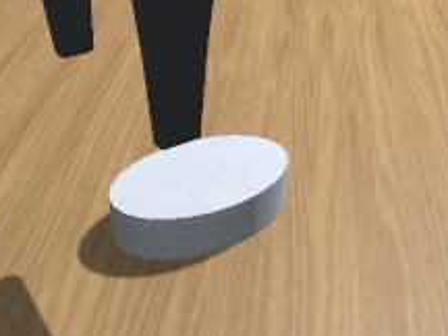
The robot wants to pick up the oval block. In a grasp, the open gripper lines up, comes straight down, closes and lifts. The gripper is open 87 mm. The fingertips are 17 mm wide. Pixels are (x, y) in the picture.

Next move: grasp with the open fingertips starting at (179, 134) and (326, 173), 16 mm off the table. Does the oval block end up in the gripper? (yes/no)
no
